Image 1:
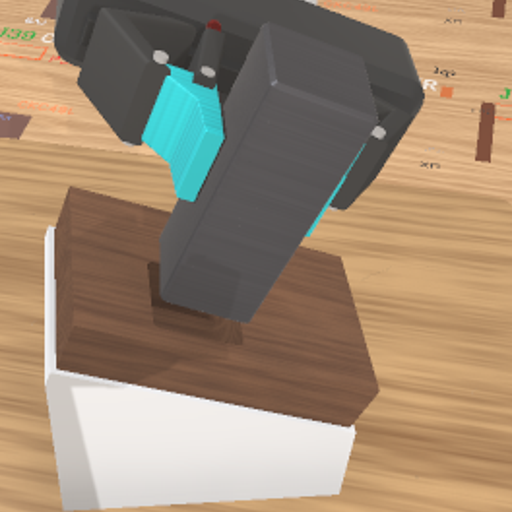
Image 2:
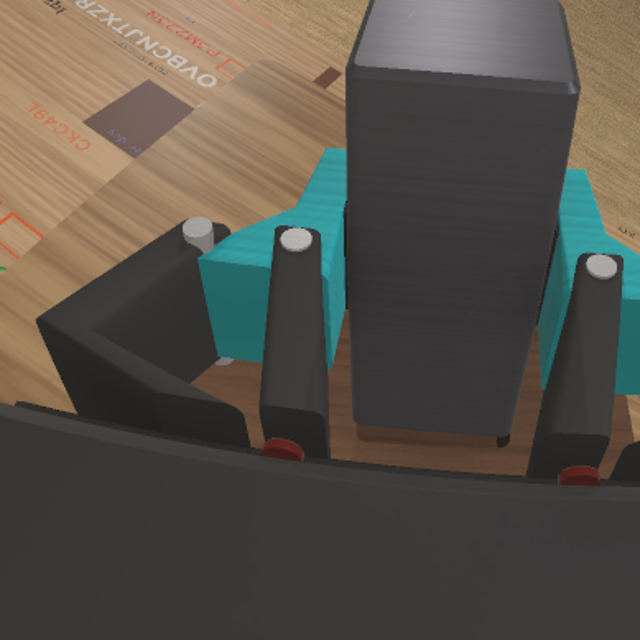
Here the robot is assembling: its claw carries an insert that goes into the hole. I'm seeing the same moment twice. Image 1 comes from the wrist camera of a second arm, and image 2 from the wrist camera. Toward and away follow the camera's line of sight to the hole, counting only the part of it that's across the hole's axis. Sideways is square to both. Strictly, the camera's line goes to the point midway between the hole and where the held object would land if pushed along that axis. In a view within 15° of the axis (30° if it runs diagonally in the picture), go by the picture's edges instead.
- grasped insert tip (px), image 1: (202, 281)
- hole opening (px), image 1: (195, 303)
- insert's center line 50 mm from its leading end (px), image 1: (270, 160)
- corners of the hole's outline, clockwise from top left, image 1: (147, 260), (232, 281), (244, 347), (153, 326)
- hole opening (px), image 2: (434, 384)
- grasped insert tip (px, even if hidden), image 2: (436, 374)
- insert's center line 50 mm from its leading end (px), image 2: (453, 188)
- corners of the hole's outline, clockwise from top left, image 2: (366, 325), (503, 331), (511, 448), (354, 441)
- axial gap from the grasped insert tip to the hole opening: 7.6 mm
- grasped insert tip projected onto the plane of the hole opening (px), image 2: (433, 394)
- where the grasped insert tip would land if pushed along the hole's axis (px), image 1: (194, 297)

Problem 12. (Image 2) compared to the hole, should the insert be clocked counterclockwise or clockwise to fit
counterclockwise

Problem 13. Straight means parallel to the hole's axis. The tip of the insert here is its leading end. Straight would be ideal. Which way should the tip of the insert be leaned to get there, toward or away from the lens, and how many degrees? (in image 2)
Away from the lens, 2°

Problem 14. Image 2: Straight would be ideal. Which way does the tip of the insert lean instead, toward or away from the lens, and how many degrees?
Toward the lens, 2°

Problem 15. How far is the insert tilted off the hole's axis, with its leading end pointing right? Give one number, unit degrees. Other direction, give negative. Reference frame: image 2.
0

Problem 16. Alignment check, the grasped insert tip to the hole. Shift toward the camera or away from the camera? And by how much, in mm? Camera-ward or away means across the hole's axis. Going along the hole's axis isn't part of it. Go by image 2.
away, 2.8 mm

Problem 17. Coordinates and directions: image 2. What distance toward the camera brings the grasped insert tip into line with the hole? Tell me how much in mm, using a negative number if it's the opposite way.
-2.8

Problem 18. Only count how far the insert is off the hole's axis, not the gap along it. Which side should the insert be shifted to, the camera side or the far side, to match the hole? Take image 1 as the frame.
The camera side, 2.5 mm.

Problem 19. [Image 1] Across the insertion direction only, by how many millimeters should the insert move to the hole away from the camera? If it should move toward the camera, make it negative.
-2.5 mm

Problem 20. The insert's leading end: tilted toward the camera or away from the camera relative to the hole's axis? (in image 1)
away

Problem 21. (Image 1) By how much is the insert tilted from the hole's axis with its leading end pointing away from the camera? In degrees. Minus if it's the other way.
2
